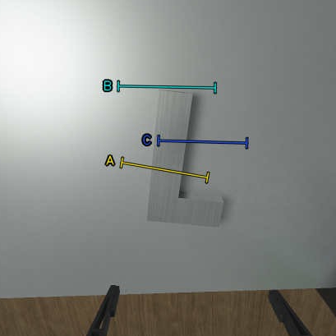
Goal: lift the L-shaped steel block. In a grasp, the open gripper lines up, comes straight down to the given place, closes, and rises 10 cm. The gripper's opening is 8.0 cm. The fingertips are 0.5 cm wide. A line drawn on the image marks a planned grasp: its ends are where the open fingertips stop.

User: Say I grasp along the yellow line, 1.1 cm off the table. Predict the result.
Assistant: It's held firmly, and lifts cleanly.
